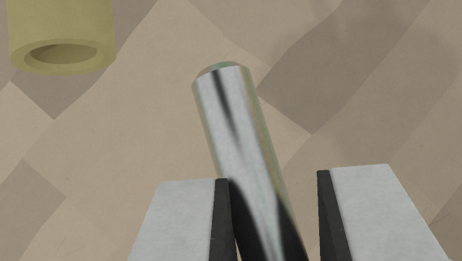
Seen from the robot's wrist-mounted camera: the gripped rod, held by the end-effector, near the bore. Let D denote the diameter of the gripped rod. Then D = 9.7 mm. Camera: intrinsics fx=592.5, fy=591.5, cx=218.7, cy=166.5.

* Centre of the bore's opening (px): x=64, y=58
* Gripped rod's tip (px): x=217, y=70
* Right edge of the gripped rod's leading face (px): x=237, y=65
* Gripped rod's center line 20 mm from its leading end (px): x=254, y=190
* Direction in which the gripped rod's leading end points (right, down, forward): [-0.28, -0.94, 0.18]
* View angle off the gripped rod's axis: 71°
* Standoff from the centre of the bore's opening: 0.5 cm
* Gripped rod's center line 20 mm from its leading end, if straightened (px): x=233, y=194
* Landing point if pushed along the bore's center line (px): x=214, y=42
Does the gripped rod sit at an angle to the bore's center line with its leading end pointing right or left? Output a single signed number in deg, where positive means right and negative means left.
-9
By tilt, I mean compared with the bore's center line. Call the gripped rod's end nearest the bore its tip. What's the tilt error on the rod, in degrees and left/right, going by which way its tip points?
9° left
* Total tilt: 9°
